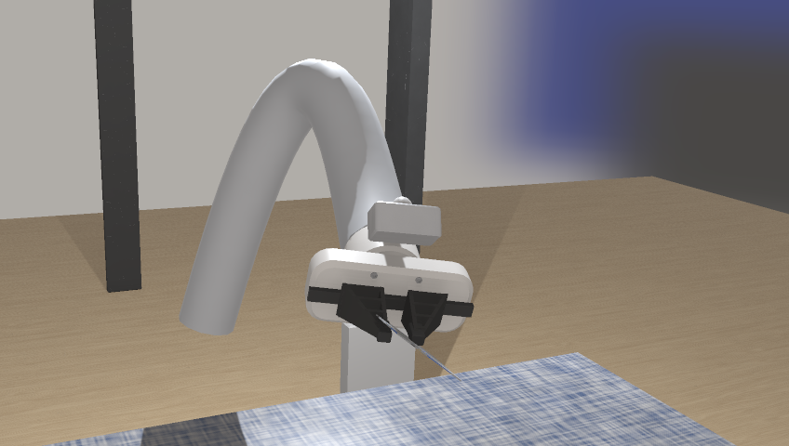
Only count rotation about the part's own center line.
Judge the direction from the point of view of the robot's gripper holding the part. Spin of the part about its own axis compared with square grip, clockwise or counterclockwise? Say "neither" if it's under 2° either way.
counterclockwise

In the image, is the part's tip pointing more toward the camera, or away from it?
toward

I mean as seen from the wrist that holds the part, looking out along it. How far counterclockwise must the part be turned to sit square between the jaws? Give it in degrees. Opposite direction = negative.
-30
